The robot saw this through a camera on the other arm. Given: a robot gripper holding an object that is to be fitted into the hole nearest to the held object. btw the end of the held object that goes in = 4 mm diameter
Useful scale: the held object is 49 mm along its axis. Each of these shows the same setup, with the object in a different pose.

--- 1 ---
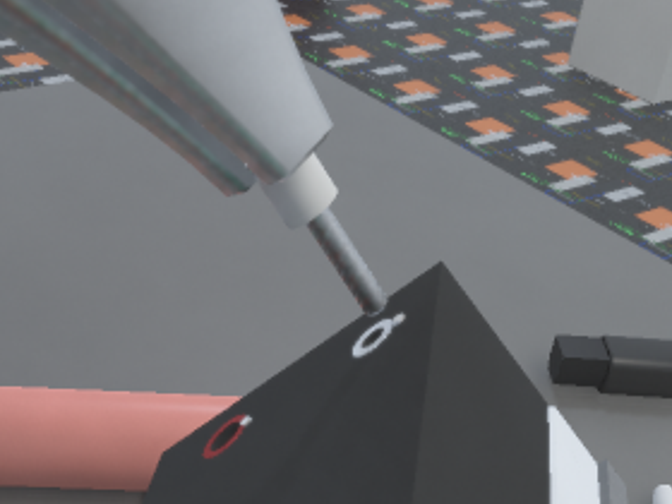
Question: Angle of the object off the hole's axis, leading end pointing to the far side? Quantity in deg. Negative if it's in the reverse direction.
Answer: +3
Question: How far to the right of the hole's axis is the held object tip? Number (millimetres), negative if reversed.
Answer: +3.3
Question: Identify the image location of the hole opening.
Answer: [372, 338]
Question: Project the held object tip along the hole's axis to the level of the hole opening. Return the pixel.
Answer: [389, 322]

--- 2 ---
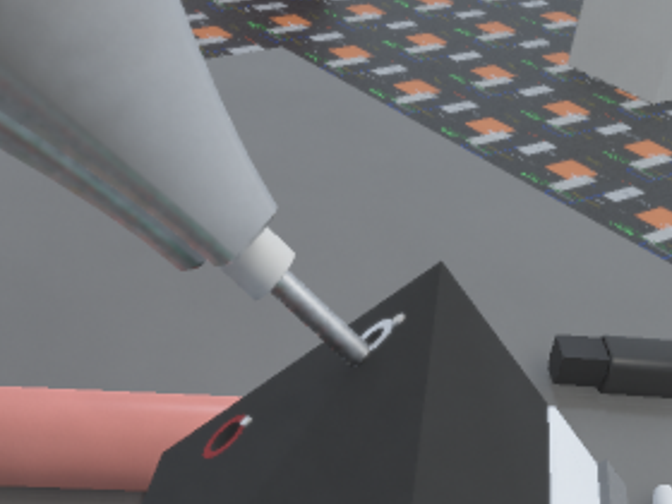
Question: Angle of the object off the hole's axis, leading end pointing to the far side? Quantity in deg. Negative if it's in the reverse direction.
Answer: -2
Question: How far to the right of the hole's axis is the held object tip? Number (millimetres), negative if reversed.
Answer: -3.0
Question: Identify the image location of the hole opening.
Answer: [372, 338]
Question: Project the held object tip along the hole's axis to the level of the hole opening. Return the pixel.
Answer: [364, 360]

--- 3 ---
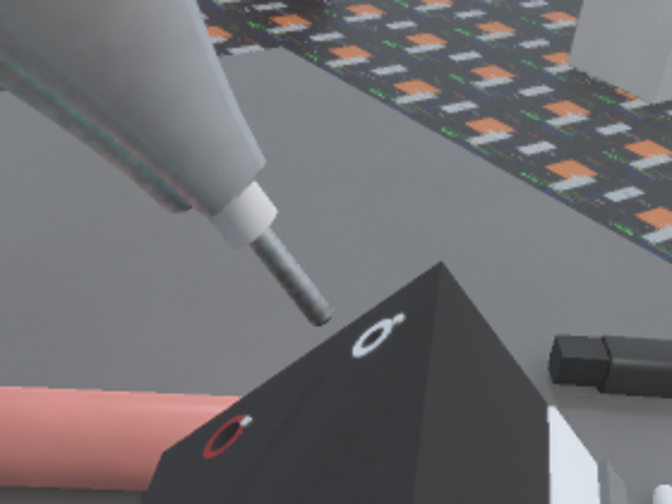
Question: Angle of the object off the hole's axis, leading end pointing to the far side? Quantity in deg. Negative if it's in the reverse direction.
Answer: +5
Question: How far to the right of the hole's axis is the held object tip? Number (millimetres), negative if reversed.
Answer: -3.9
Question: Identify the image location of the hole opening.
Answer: [372, 338]
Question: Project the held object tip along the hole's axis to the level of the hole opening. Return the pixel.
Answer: [343, 343]

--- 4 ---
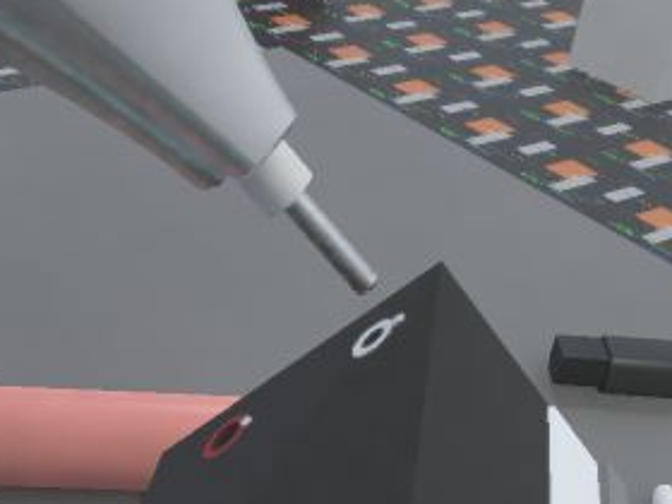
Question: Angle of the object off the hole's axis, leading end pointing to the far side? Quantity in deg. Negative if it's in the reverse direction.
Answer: 0
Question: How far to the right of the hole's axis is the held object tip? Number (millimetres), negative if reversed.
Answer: +4.3
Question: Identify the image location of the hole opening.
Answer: [372, 338]
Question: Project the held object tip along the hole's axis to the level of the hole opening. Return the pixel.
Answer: [391, 315]

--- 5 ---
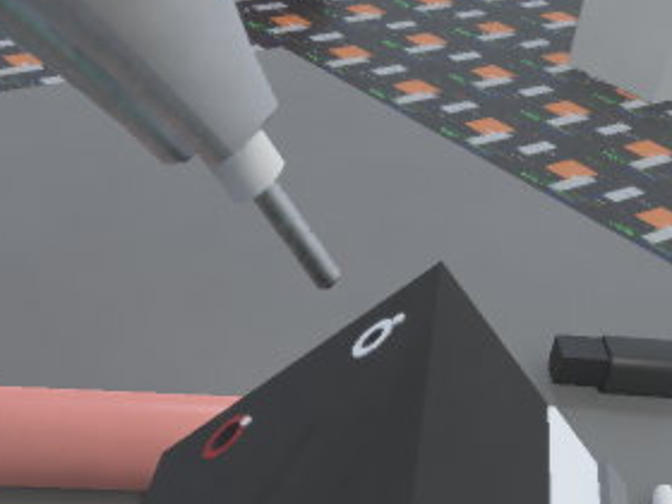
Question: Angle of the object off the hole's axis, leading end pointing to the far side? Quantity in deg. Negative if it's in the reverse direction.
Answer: +8
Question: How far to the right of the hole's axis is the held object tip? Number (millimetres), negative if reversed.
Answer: +0.4
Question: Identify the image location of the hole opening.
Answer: [372, 338]
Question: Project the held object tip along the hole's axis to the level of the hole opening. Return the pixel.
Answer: [376, 338]

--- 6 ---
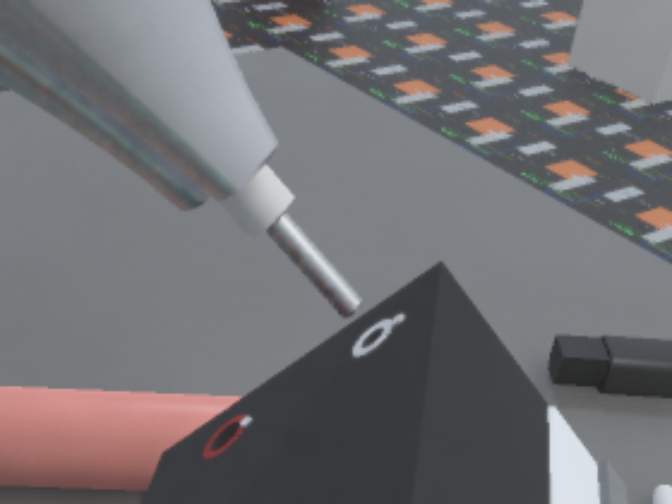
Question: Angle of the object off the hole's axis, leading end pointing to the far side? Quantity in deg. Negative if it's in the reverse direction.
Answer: -6
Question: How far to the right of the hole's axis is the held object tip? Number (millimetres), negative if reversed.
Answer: +0.5
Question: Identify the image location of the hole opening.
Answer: [372, 338]
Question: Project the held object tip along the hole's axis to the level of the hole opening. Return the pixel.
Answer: [373, 333]

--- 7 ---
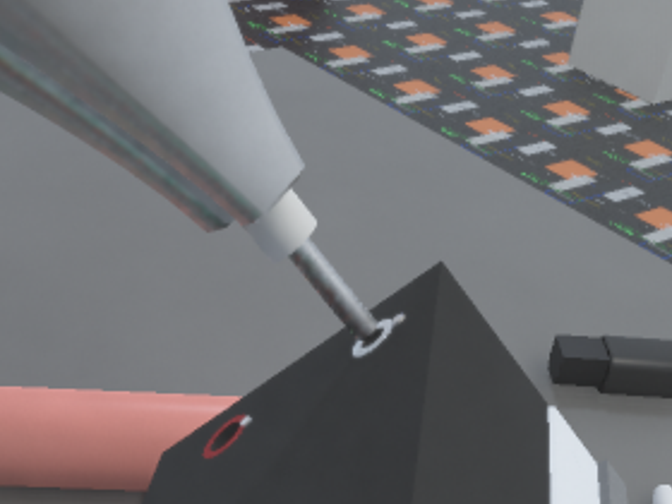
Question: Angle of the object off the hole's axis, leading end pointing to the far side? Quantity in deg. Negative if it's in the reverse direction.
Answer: 0
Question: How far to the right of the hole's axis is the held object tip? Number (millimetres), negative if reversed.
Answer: 0.0
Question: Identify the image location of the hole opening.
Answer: [372, 338]
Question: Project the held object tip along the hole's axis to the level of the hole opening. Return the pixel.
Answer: [372, 338]

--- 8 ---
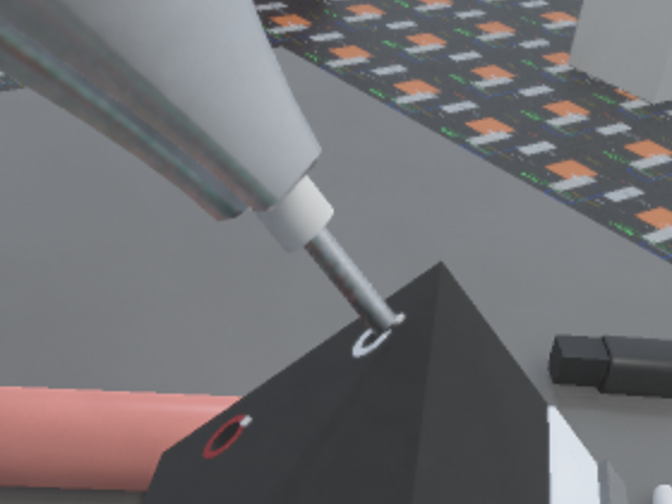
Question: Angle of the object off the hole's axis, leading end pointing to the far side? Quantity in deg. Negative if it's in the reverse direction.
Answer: 0
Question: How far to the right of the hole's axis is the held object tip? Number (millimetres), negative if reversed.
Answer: +2.6
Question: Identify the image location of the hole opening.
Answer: [372, 338]
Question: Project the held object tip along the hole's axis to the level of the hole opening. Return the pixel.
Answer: [394, 337]
